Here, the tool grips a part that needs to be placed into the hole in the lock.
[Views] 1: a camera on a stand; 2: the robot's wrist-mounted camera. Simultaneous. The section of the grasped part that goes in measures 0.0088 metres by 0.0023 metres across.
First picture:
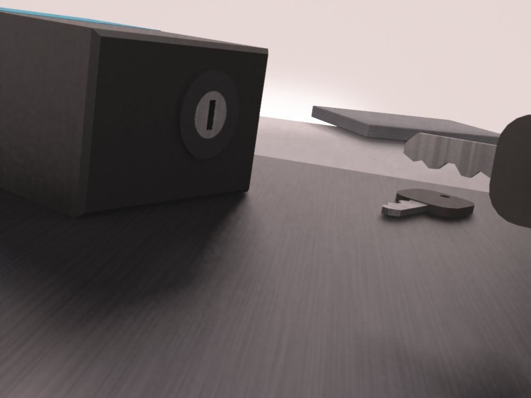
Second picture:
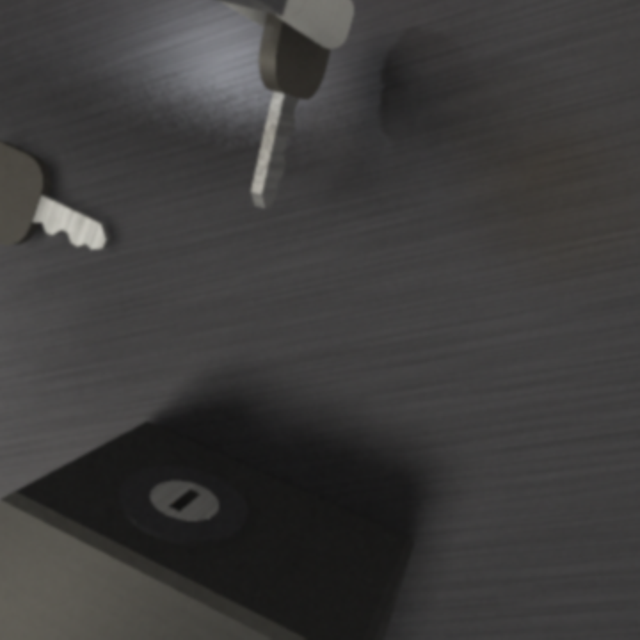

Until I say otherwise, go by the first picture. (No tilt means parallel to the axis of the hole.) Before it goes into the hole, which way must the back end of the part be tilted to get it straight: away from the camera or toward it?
The back end must be tilted 2° toward the camera.

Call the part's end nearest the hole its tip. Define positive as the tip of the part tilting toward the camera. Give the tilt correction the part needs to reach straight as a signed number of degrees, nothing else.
-2

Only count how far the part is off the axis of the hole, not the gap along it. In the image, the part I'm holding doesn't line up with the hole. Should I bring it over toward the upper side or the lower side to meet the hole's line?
lower

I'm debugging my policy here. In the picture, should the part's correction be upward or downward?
Downward

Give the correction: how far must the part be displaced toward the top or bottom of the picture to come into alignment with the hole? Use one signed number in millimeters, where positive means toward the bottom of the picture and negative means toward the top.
+3.5 mm

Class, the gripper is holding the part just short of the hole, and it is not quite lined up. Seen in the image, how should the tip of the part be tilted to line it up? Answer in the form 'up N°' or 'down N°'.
up 3°
